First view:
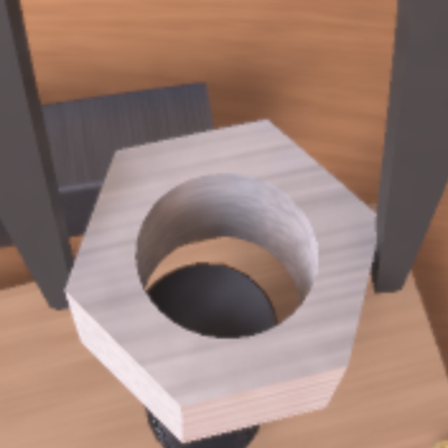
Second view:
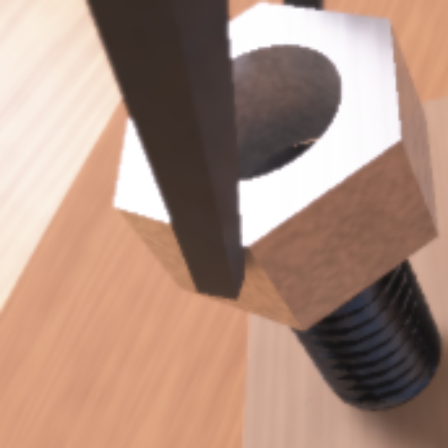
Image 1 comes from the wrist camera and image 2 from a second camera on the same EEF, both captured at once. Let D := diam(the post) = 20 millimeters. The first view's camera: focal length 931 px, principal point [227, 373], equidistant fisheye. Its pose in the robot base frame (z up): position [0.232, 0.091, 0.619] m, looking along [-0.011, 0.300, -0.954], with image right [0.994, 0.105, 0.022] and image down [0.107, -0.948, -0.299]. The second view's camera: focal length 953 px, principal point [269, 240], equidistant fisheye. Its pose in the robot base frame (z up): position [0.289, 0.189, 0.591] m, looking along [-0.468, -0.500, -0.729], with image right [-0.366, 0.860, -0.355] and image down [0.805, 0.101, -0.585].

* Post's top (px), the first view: [205, 328]
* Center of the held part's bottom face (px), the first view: [221, 308]
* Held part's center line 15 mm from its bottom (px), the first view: [226, 260]
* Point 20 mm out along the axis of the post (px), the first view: [204, 265]
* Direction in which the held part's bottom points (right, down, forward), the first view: [-0.04, 0.30, 0.95]
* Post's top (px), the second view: [296, 196]
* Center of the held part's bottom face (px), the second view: [305, 202]
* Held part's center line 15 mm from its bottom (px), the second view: [260, 121]
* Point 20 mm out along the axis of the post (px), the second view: [236, 84]
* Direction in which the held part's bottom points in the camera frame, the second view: [0.36, 0.57, 0.74]
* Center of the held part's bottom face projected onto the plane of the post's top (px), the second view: [309, 209]
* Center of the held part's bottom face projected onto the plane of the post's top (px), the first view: [221, 312]
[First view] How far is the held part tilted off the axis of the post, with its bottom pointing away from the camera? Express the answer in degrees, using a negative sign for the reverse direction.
-0.1
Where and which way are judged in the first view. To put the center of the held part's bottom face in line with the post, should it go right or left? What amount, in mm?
Left, 2 mm
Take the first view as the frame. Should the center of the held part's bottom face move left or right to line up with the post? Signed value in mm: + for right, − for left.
-2
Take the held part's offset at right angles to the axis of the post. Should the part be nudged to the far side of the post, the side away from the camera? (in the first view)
No
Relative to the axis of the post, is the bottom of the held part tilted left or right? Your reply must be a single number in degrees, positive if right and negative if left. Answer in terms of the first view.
-1.1
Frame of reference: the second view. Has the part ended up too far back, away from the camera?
No
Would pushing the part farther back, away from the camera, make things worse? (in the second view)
No
